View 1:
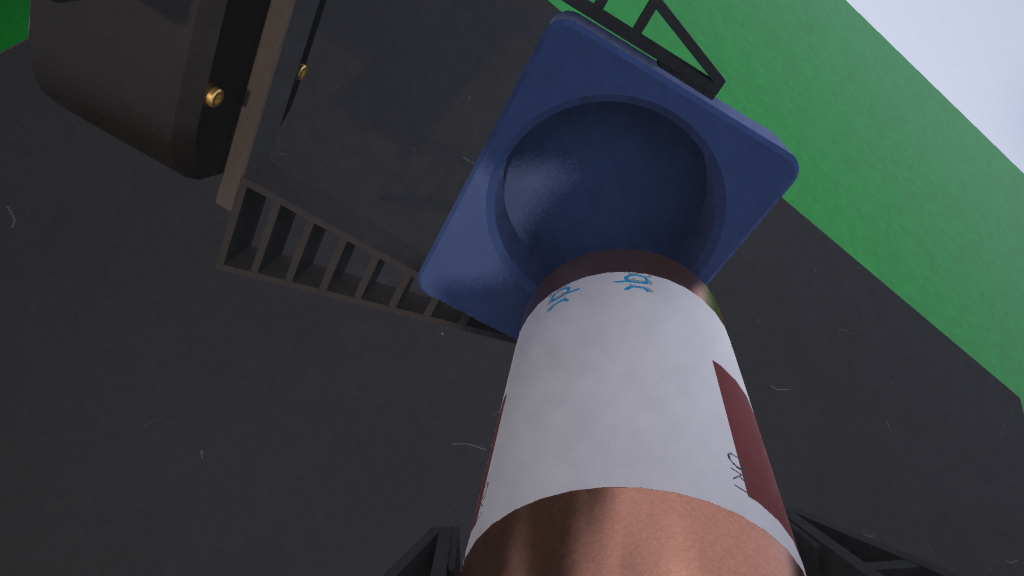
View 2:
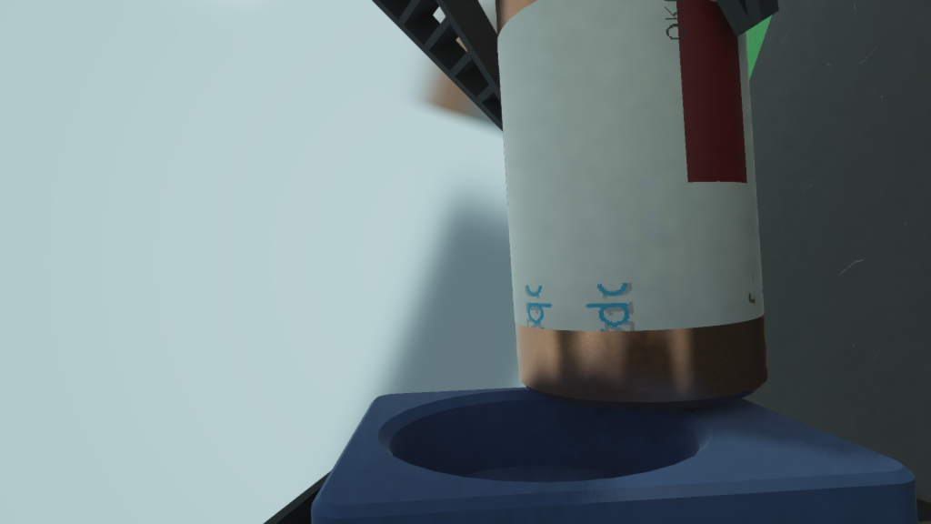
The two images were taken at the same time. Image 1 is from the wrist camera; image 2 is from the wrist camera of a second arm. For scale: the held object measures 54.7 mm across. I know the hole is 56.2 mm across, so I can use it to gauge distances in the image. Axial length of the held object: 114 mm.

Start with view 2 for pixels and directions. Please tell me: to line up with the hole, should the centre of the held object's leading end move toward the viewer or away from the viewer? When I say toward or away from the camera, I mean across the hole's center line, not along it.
toward

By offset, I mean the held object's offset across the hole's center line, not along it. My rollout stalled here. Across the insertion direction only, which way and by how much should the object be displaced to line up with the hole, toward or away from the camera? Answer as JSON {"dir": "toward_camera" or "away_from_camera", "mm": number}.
{"dir": "toward_camera", "mm": 29}

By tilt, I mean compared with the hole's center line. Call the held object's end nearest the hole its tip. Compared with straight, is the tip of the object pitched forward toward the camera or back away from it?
The tip is pitched back away from the camera.

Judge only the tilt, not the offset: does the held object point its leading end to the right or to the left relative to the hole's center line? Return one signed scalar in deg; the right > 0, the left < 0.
1
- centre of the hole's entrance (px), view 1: [602, 216]
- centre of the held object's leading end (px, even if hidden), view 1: [620, 335]
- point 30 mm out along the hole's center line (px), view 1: [602, 272]
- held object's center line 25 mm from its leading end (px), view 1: [621, 391]
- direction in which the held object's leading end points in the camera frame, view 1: [0.13, -0.47, 0.87]
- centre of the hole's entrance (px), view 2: [538, 422]
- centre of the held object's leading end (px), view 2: [635, 380]
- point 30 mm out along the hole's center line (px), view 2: [532, 264]
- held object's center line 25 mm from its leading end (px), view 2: [629, 273]
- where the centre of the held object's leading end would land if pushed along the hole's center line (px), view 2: [636, 390]
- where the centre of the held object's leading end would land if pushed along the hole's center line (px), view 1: [619, 330]

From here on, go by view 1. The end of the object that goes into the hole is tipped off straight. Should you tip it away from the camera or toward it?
toward

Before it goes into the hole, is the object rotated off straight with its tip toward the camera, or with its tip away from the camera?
It's rotated with its tip away from the camera.

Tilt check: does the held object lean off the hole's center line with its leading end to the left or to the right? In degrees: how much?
0°

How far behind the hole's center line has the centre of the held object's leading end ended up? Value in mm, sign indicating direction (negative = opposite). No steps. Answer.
35
